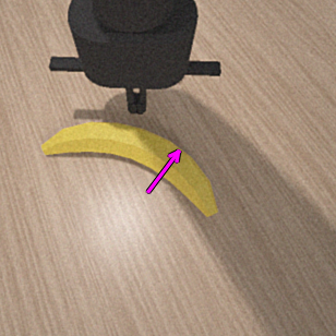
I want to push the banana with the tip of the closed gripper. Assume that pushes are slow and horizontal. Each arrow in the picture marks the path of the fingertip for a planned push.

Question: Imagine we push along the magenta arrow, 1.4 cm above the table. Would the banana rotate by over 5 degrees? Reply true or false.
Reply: true
